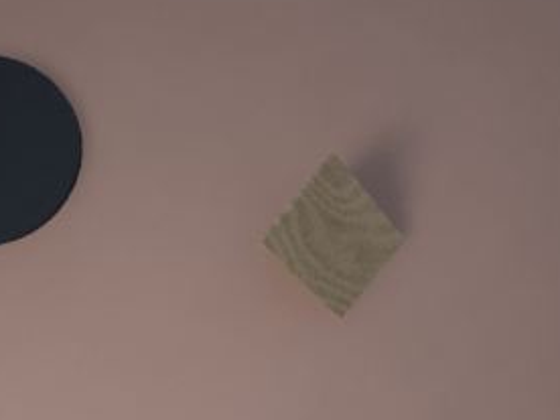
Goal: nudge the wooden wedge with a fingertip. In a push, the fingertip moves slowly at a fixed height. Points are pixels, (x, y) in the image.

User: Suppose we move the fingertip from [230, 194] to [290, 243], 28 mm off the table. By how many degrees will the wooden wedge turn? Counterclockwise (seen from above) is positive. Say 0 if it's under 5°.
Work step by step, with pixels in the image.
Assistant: In the image, it goes mostly right.
The center of mass is at [325, 234]. Projected to the push's height, it's at [325, 227].
The push's line passes below the center of mass.
Pushing right, below the center of mass, turns it counterclockwise.
Answer: 35
